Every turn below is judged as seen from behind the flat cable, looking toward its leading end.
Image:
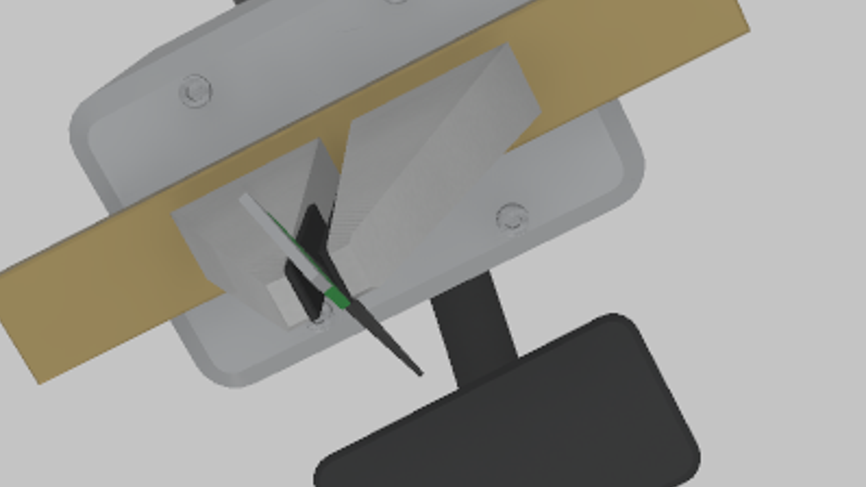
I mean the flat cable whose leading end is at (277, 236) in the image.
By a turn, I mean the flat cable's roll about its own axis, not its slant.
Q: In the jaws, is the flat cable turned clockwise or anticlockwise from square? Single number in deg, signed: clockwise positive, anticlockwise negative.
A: 18

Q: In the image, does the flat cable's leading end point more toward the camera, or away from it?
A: Toward
